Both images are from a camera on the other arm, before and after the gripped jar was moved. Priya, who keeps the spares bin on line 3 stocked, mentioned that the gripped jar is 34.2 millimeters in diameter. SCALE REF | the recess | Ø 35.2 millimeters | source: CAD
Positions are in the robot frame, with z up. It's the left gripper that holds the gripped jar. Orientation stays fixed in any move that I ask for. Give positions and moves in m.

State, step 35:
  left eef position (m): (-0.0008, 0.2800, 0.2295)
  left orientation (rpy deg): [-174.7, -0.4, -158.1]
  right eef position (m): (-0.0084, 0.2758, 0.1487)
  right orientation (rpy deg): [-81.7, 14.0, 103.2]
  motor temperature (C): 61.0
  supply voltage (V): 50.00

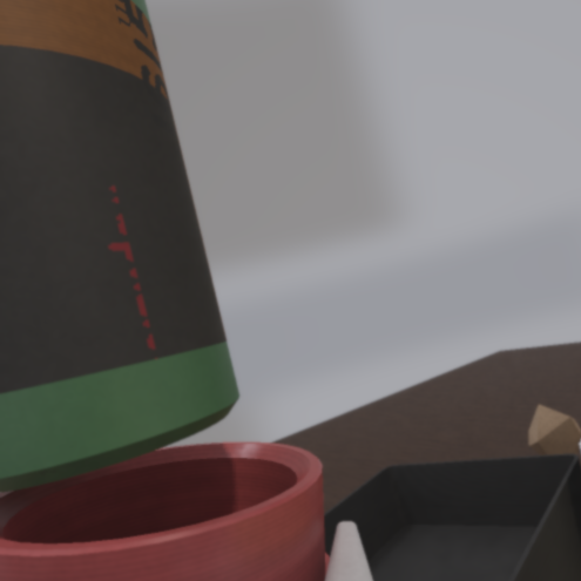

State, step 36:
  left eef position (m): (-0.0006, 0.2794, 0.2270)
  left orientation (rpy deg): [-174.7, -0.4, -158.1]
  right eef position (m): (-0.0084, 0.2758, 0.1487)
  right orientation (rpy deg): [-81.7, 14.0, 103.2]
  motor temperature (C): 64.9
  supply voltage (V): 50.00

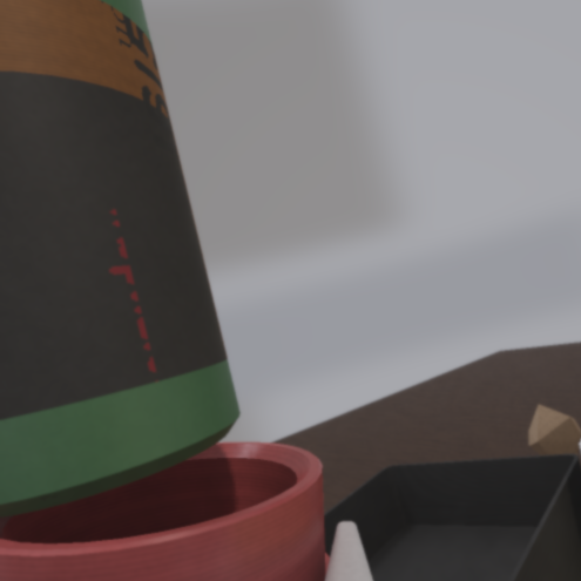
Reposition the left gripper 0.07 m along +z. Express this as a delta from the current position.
(0.0000, 0.0000, 0.0700)
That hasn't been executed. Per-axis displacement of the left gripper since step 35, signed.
(0.0002, -0.0006, -0.0025)
